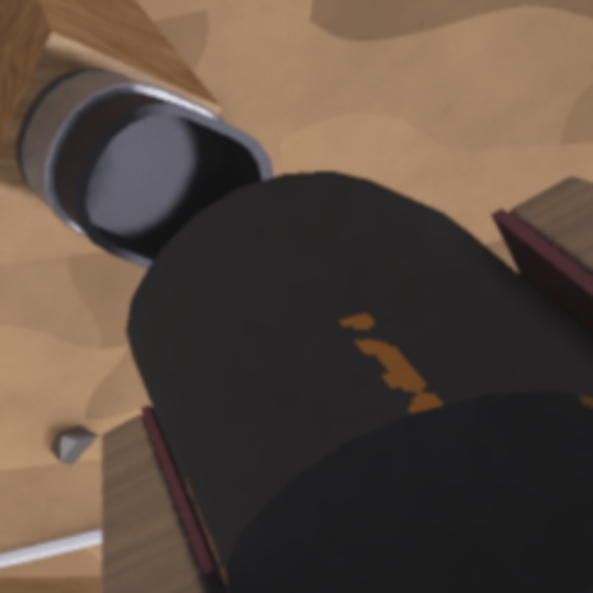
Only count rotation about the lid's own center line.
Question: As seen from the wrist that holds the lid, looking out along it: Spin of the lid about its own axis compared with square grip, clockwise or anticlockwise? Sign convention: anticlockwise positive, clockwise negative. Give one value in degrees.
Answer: 25.0
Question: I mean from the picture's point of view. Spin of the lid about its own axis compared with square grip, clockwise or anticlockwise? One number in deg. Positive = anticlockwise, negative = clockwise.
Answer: 25.0
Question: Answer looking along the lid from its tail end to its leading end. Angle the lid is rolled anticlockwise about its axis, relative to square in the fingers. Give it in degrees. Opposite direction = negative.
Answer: 25.0
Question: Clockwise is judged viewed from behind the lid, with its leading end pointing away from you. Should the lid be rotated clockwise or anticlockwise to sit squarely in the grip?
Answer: Clockwise
